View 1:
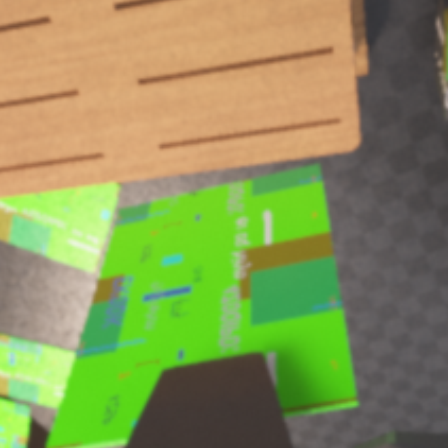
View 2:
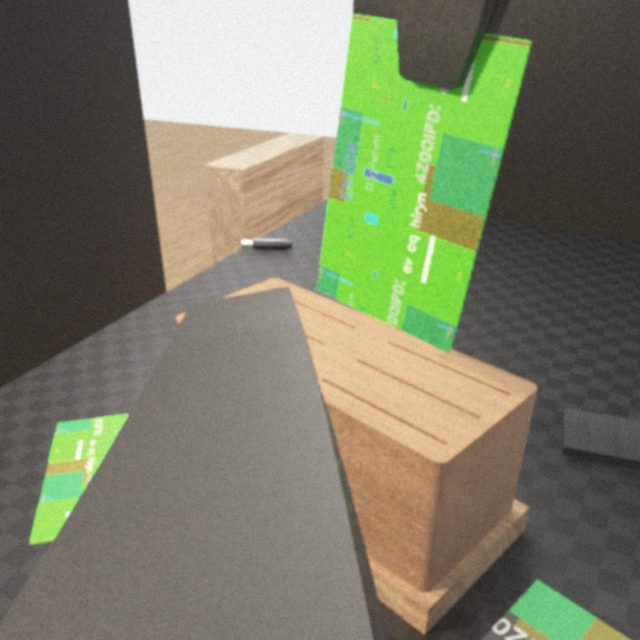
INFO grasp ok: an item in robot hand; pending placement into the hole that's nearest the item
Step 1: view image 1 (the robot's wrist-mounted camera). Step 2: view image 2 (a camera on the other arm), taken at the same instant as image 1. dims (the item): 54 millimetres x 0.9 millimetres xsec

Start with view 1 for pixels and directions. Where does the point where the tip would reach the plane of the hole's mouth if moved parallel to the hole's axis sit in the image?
[229, 127]
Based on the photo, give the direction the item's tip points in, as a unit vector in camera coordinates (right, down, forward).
[0.00, -0.69, 0.73]
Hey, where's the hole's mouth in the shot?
[247, 134]
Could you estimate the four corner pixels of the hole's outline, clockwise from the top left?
[159, 144], [338, 117], [338, 123], [161, 149]
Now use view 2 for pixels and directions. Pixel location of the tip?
[378, 319]
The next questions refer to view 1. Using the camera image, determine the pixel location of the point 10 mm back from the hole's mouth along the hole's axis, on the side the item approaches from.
[244, 151]
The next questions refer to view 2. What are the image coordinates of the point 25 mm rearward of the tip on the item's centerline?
[392, 248]
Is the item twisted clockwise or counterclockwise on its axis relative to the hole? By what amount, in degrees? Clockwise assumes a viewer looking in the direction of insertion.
3 deg counterclockwise
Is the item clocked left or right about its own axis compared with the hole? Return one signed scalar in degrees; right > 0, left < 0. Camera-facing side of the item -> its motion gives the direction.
3
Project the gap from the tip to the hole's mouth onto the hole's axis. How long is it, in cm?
3.21 cm
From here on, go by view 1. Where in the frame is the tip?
[217, 187]
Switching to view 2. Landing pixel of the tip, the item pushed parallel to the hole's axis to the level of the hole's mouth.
[374, 400]
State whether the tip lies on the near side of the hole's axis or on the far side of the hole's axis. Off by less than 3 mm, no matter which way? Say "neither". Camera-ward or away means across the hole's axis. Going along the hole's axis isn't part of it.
far side
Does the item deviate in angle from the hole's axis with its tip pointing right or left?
left
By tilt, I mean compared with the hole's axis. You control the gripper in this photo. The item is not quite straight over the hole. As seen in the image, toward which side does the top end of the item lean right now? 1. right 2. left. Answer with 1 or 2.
1
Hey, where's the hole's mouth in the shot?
[379, 409]
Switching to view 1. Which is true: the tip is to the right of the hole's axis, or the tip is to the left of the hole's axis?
left
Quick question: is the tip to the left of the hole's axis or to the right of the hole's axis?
left
